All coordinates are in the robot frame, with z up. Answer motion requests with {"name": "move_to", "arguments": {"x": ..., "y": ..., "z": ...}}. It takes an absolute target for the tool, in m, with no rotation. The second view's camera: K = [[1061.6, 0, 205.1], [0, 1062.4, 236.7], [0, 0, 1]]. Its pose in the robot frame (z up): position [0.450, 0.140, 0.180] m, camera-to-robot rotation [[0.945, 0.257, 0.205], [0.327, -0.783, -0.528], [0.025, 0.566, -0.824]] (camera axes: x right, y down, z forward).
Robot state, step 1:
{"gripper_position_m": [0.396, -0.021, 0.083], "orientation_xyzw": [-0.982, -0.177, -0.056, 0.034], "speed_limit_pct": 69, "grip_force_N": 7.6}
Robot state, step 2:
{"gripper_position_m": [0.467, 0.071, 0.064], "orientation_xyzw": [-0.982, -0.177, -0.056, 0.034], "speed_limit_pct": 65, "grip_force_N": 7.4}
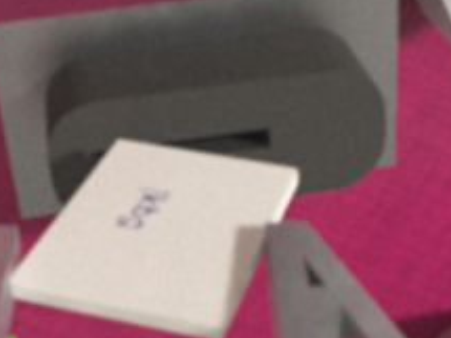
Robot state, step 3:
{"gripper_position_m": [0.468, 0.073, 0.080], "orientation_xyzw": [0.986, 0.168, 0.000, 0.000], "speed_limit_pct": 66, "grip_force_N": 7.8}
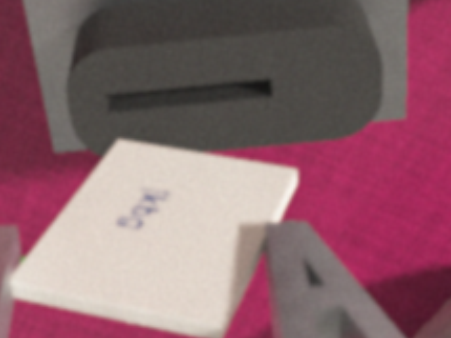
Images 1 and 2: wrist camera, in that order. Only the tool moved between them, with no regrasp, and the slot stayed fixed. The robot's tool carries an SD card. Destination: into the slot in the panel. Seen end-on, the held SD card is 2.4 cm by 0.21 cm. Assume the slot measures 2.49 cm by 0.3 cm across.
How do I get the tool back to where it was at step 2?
{"name": "move_to", "arguments": {"x": 0.467, "y": 0.071, "z": 0.064}}
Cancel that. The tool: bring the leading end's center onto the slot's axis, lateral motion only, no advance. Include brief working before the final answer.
Now at [0.468, 0.073, 0.080]
Move by [-0.001, -0.004, 0.000]
x: 0.468 - 0.001 = 0.467
y: 0.073 - 0.004 = 0.069
z: 0.080 + 0.000 = 0.080
Answer: {"name": "move_to", "arguments": {"x": 0.467, "y": 0.069, "z": 0.080}}
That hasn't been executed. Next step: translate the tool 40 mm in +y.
{"name": "move_to", "arguments": {"x": 0.468, "y": 0.113, "z": 0.080}}
